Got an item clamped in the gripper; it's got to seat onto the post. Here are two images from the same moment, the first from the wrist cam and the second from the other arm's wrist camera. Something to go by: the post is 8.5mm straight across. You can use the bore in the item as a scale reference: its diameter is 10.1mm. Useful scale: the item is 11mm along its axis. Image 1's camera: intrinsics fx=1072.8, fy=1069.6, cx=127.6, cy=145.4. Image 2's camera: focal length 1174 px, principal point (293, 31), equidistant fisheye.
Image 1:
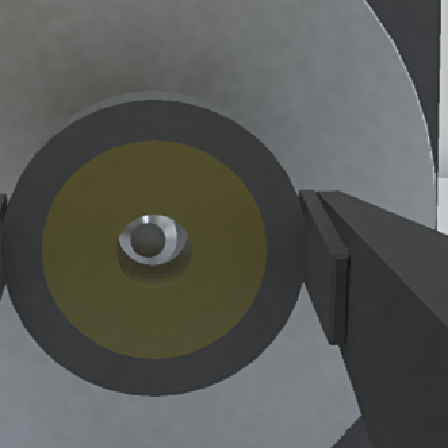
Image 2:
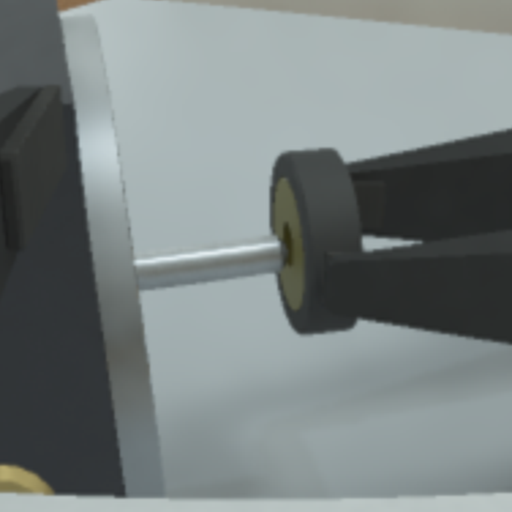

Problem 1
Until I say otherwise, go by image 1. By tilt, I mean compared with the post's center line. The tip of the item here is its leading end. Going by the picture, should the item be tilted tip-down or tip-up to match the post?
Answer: tip-down

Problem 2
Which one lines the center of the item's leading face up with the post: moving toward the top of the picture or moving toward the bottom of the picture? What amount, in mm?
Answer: Down, 1.5 mm

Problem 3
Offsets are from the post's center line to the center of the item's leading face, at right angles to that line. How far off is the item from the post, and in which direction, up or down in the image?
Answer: 1.5 mm up
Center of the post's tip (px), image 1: (148, 240)
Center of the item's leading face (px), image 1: (152, 231)
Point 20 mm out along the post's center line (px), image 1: (150, 272)
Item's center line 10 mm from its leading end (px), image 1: (153, 248)
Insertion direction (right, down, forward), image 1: [0.01, -0.12, 0.99]
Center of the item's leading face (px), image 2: (288, 244)
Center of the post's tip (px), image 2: (284, 252)
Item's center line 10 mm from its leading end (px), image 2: (331, 239)
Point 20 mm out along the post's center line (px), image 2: (371, 239)
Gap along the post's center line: 1.0 mm
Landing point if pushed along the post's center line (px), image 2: (283, 244)
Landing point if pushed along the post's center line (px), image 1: (152, 229)
